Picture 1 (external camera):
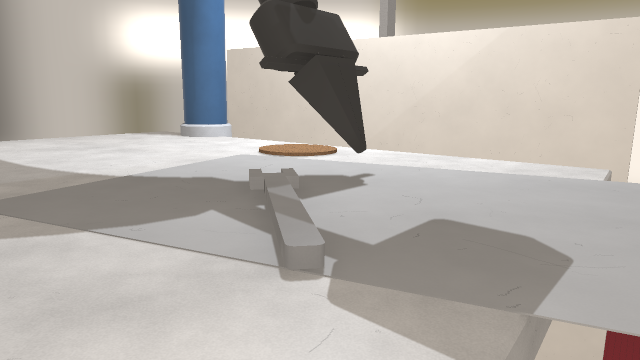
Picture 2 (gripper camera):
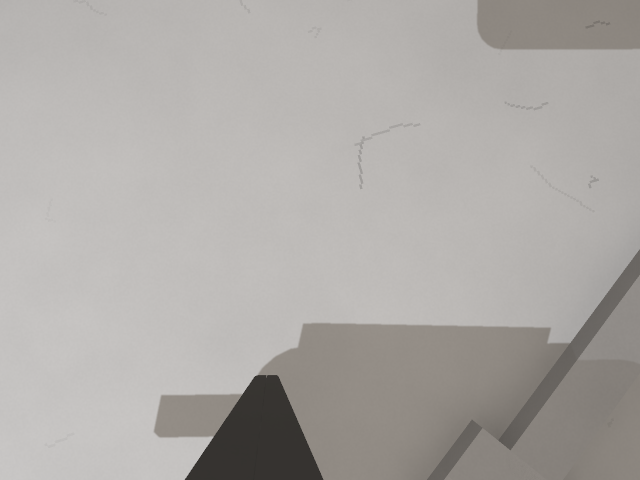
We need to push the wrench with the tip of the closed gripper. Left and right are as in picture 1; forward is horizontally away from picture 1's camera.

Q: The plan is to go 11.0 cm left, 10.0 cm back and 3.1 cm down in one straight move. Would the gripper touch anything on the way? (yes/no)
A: yes
